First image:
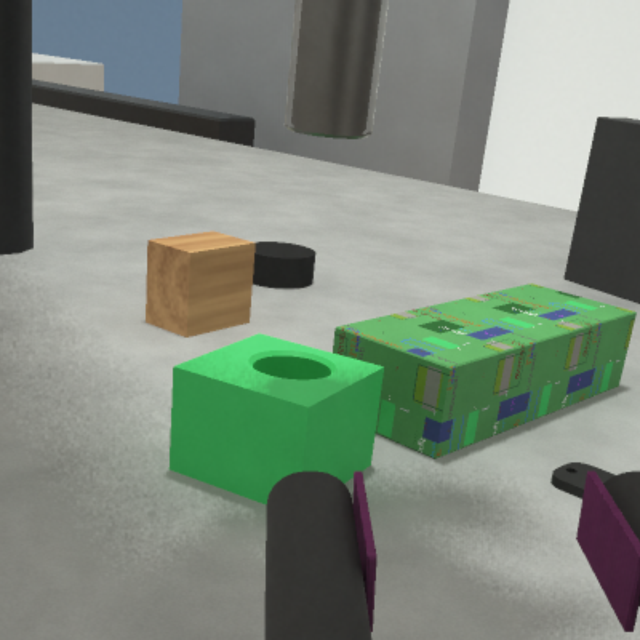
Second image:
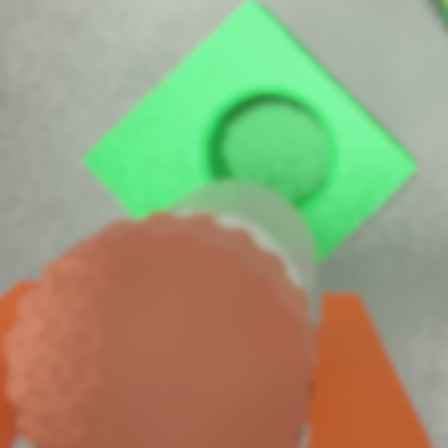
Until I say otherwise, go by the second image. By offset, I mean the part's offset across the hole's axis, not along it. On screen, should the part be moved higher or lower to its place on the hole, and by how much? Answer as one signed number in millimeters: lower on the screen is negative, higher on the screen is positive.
+10.8 mm

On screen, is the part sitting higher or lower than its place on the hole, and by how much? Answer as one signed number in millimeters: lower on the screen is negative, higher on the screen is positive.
-10.8 mm

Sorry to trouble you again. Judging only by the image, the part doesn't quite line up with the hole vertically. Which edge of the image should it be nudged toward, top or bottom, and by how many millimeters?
Top, 10.8 mm

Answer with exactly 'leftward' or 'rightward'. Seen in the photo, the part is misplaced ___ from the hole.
rightward
